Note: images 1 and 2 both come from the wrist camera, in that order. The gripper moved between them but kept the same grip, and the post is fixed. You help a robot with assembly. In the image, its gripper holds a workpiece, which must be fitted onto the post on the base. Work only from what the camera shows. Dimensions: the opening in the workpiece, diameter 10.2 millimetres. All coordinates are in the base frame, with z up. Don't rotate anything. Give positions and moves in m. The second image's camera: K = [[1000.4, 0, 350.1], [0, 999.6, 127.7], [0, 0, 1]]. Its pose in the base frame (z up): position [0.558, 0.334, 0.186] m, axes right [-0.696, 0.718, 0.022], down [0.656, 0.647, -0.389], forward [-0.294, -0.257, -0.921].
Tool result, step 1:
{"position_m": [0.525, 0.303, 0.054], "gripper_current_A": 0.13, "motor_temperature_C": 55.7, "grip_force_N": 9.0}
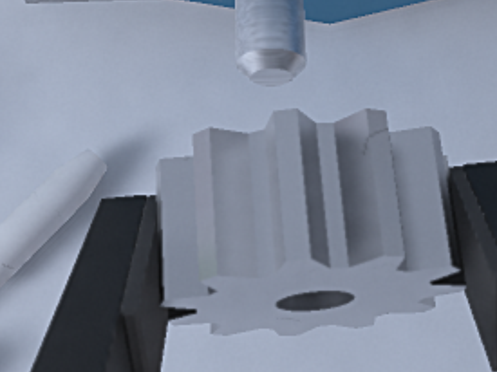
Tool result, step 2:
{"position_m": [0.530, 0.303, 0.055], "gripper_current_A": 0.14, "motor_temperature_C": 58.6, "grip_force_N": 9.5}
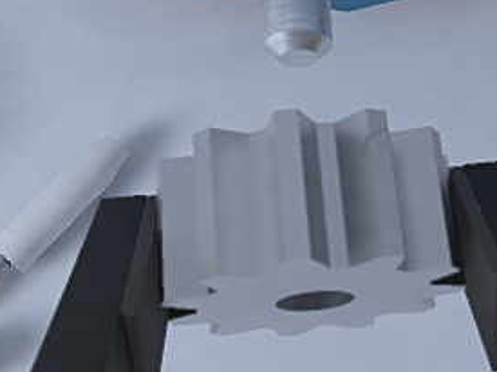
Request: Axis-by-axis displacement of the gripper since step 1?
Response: [0.005, 0.000, 0.001]
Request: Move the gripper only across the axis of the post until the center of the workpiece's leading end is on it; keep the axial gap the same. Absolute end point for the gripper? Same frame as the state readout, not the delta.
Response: [0.530, 0.303, 0.055]
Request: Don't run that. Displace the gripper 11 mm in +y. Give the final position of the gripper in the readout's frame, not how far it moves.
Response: [0.530, 0.314, 0.055]
